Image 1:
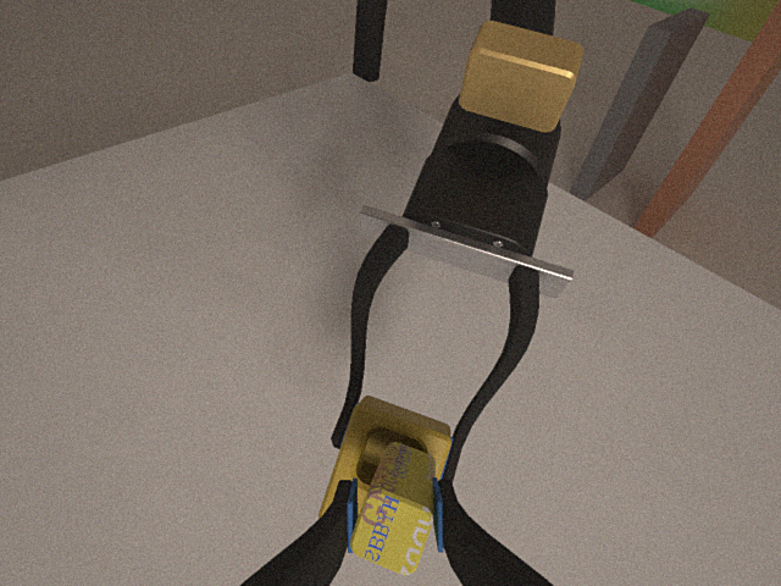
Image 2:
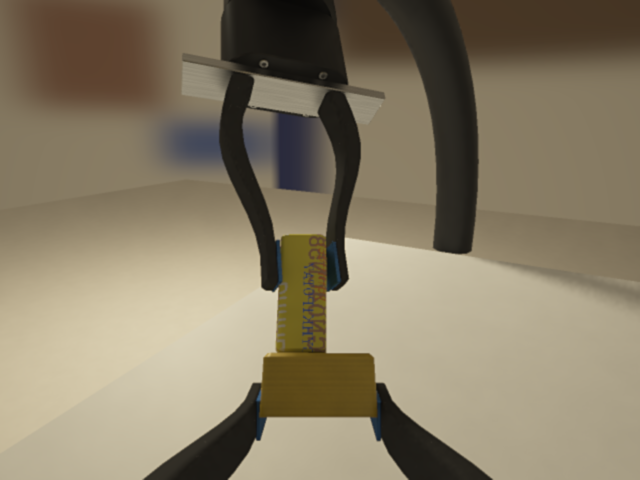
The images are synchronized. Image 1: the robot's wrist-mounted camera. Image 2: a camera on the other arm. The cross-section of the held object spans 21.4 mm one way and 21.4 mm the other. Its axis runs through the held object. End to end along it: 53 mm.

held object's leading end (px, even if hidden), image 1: (405, 472)
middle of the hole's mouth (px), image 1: (388, 462)
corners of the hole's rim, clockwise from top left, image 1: (370, 423), (426, 444), (407, 502), (351, 480)
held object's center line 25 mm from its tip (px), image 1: (399, 496)
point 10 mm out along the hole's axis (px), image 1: (385, 470)
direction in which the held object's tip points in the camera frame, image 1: [0.11, 0.04, 0.99]
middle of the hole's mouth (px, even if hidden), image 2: (319, 358)
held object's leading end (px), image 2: (301, 354)
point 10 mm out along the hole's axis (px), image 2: (319, 335)
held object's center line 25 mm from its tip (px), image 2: (302, 298)
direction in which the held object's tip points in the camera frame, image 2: [0.00, 0.91, -0.42]
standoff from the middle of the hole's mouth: 1.7 mm
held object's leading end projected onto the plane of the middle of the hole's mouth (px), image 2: (301, 358)
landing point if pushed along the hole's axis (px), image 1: (405, 471)

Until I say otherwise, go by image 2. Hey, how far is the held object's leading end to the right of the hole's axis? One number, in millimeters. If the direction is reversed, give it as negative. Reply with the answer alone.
-7.7

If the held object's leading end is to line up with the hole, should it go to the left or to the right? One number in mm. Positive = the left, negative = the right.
-7.7

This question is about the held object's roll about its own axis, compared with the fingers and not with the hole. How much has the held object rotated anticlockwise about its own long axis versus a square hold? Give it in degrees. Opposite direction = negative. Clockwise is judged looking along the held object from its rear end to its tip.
-19.7

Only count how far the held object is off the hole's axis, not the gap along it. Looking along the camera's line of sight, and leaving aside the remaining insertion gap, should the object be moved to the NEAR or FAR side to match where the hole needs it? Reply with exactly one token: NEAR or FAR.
NEAR

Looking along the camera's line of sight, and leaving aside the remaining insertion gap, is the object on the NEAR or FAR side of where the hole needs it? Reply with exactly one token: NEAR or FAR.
FAR
